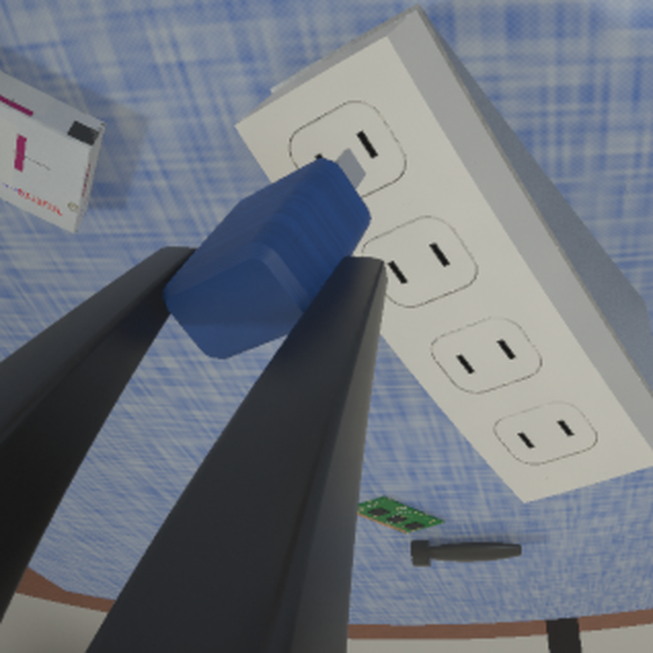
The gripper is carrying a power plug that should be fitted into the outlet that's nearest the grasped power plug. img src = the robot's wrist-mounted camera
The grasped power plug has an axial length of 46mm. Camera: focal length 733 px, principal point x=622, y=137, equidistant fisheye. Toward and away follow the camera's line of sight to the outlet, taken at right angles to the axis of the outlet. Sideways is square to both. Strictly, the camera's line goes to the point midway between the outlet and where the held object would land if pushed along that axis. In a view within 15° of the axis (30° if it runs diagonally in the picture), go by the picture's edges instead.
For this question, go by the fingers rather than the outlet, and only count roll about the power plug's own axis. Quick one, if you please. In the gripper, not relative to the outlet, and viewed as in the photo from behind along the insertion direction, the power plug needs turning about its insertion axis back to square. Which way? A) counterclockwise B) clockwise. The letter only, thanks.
B

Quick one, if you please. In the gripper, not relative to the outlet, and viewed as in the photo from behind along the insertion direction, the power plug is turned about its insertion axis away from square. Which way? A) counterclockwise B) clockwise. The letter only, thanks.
A

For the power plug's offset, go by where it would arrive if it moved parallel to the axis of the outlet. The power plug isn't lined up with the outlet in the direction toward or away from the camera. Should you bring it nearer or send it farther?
Farther

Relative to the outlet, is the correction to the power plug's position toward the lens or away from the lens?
Away from the lens

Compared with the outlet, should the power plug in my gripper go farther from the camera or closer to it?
It should go farther from the camera.
